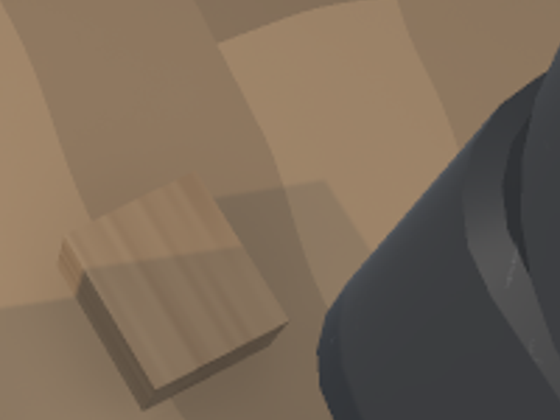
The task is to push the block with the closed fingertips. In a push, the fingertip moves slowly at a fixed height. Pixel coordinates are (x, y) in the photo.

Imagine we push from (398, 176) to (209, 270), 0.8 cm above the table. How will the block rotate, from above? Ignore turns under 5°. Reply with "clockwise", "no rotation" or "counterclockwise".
no rotation

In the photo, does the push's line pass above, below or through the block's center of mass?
Through it

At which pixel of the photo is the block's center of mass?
(168, 292)

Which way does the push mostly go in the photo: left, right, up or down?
left
